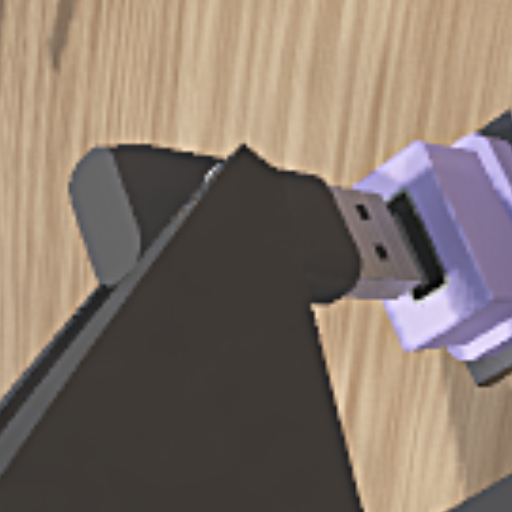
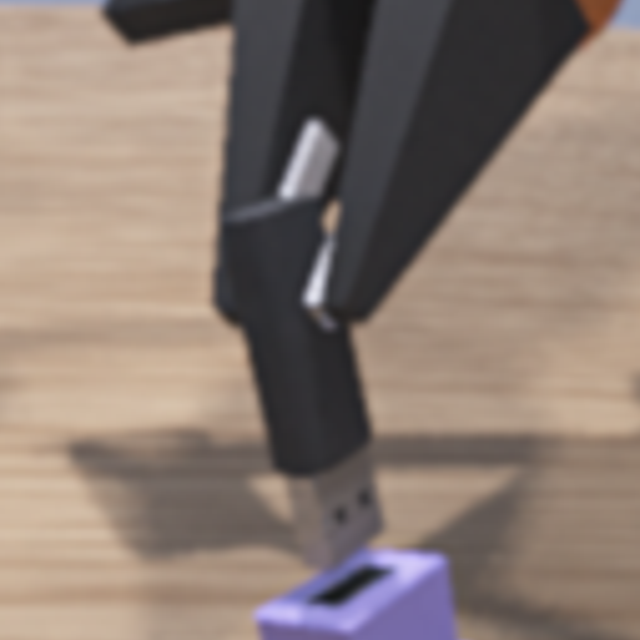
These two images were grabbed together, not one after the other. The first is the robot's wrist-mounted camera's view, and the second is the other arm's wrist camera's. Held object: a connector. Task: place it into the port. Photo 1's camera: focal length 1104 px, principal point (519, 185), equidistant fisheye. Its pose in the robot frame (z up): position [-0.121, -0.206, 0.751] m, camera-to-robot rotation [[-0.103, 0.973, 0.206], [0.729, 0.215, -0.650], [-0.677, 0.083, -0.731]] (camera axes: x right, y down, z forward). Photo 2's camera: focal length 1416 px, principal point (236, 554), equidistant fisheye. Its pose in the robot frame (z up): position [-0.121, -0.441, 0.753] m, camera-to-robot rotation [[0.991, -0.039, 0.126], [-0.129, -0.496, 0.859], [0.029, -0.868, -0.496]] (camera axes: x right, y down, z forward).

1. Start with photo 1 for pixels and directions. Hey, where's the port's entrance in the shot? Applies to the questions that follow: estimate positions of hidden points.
(410, 246)

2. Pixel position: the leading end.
(388, 246)

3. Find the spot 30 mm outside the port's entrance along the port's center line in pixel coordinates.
(234, 241)

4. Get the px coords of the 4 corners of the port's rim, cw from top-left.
(375, 211), (405, 190), (447, 283), (416, 302)

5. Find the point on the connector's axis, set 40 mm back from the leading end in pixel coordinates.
(120, 216)

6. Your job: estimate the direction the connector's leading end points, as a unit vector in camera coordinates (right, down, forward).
[0.49, 0.11, 0.87]

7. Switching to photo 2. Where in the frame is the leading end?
(346, 550)

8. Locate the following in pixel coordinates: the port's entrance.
(352, 585)

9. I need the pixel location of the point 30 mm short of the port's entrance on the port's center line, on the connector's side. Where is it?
(310, 343)

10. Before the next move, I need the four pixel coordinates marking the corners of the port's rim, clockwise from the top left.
(304, 603), (365, 564), (397, 568), (338, 608)

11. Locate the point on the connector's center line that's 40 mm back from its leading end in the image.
(272, 223)

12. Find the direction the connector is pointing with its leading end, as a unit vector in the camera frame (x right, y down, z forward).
[0.23, 0.91, 0.35]

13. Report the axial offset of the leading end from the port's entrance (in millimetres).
4.5 mm

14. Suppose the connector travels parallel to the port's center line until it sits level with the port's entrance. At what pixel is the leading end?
(352, 585)

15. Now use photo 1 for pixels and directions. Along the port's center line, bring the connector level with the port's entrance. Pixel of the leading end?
(410, 246)

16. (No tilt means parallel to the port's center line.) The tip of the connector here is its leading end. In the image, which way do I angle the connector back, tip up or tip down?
Tip up

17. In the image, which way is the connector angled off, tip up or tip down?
Tip down
